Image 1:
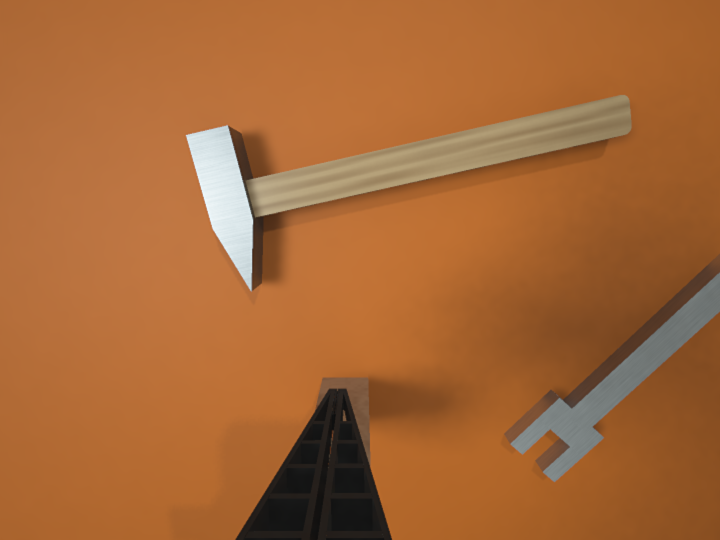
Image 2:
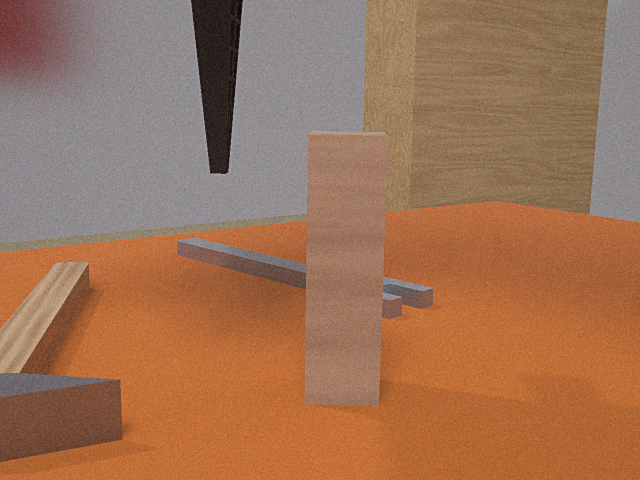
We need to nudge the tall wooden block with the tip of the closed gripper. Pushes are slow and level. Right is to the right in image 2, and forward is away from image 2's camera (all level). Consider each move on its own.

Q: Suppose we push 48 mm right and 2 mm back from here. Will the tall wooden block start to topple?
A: Yes

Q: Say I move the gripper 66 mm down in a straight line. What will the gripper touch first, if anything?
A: Nothing
